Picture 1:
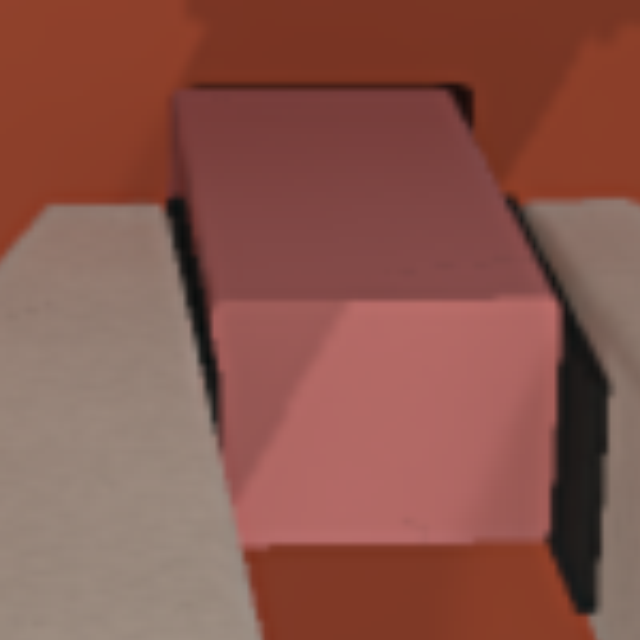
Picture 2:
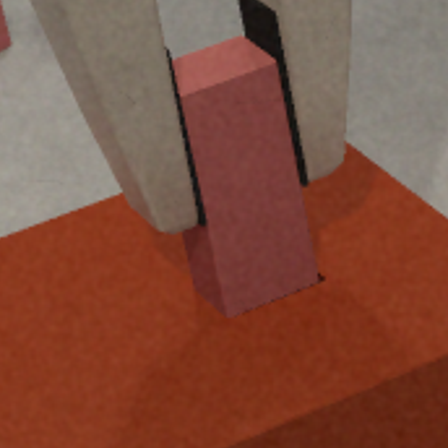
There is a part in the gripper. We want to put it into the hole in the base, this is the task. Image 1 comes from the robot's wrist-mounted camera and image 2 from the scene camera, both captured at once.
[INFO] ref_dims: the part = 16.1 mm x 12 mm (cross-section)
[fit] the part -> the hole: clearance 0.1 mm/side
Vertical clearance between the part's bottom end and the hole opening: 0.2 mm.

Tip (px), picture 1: (309, 192)
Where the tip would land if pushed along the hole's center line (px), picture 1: (308, 191)
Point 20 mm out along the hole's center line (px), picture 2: (238, 168)
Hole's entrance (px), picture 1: (327, 188)
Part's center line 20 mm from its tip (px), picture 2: (232, 170)
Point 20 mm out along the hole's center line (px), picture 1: (366, 299)
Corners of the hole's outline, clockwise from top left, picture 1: (186, 83), (474, 84), (465, 290), (182, 290)
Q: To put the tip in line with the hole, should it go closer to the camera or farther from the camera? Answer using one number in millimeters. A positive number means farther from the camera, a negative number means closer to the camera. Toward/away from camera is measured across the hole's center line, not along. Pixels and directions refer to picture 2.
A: +0.6
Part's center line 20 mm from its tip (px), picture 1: (345, 304)
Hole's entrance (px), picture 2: (262, 282)
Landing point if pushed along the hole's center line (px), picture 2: (256, 285)
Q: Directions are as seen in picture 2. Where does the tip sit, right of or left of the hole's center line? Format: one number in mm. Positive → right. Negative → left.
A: -0.9
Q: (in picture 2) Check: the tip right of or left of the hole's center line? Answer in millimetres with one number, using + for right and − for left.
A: -0.9
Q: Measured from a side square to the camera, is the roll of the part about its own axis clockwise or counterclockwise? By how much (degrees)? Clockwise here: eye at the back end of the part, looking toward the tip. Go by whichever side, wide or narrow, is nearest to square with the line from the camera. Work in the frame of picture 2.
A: 21° counterclockwise
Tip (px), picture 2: (256, 285)
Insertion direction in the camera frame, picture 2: [0.09, 0.80, 0.59]
